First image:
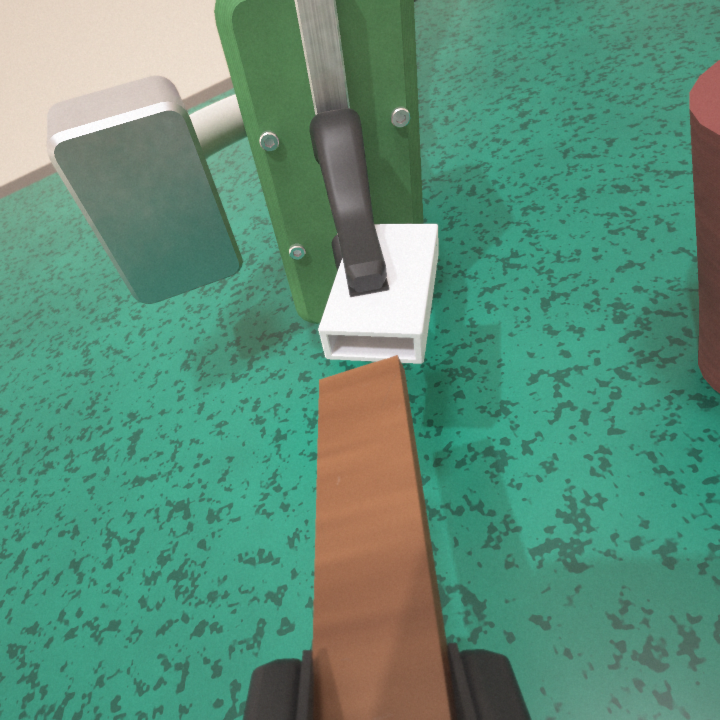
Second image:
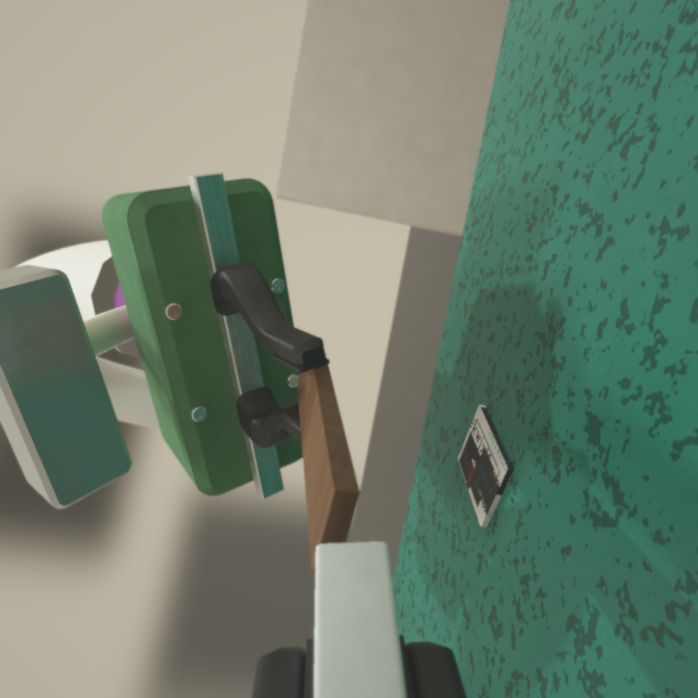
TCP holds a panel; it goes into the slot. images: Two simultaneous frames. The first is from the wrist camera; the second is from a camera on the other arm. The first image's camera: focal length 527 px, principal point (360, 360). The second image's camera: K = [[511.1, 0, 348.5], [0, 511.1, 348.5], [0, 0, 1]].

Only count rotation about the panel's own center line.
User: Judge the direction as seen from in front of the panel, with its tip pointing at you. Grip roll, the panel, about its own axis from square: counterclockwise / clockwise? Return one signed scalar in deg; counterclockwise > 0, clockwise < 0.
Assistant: -21
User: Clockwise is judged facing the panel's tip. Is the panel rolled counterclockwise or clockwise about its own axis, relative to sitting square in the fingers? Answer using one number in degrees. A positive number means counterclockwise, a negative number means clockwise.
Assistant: -21
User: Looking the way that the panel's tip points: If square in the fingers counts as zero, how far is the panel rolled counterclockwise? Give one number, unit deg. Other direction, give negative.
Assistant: +21
